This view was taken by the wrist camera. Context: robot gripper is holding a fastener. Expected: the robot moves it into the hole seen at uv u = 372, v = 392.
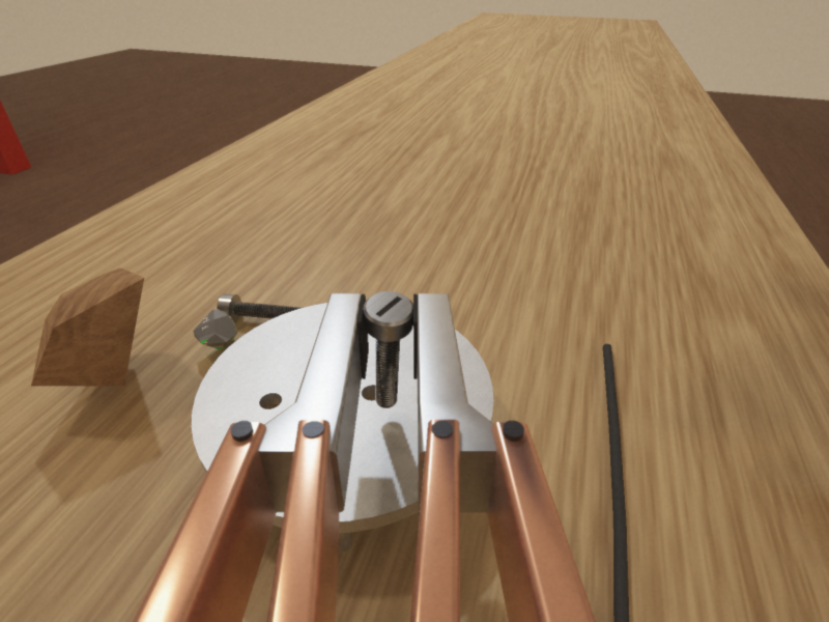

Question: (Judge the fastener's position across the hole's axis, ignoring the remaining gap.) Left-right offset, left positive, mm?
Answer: -5.1 mm

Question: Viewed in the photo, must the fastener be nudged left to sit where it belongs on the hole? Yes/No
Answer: Yes

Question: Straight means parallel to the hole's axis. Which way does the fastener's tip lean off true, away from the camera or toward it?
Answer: Away

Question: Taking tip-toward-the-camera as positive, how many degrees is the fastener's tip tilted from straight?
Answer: -7.2 degrees

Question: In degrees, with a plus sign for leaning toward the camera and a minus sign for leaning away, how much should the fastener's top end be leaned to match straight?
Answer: -7.2°

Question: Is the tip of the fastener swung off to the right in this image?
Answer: No.

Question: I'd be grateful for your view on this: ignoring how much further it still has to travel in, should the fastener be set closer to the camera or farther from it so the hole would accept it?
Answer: farther
